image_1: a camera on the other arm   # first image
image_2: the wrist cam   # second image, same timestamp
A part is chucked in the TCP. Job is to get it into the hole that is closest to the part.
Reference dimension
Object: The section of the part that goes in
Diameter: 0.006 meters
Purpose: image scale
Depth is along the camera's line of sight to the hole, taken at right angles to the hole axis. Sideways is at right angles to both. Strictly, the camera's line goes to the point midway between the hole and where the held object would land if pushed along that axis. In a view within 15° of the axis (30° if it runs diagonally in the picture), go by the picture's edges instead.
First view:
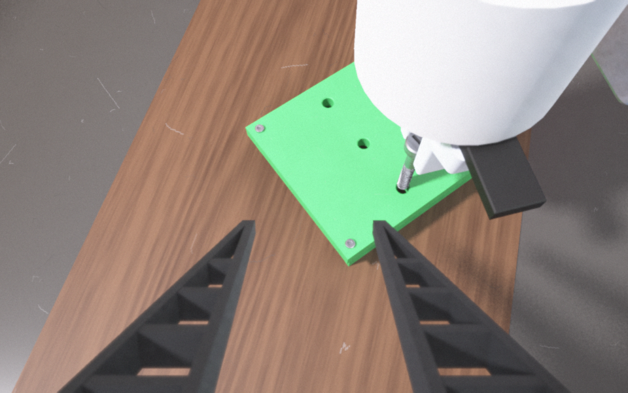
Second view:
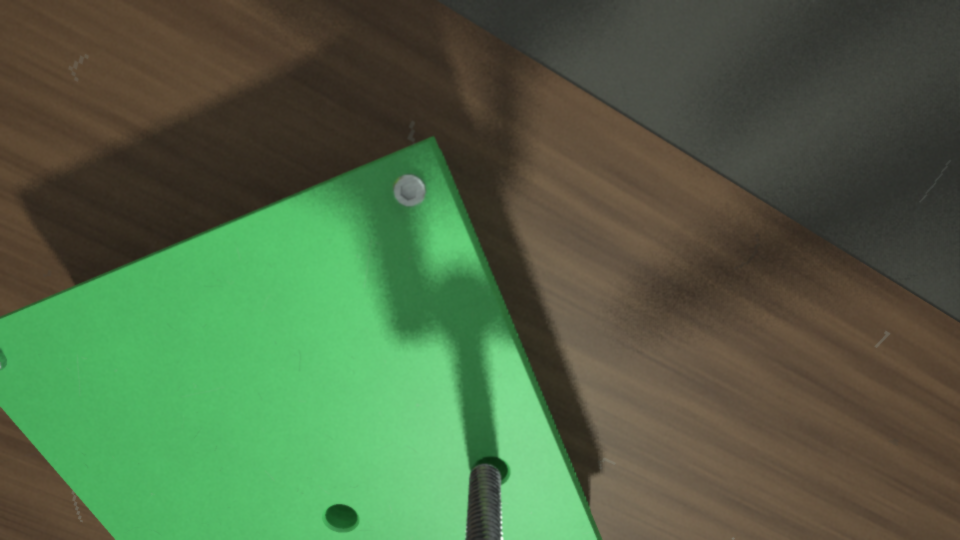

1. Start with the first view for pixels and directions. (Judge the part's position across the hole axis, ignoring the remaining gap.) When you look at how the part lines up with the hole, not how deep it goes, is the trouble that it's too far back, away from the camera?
Yes
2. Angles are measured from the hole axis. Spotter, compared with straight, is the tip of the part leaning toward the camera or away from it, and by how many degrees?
Toward the camera, 1.5°
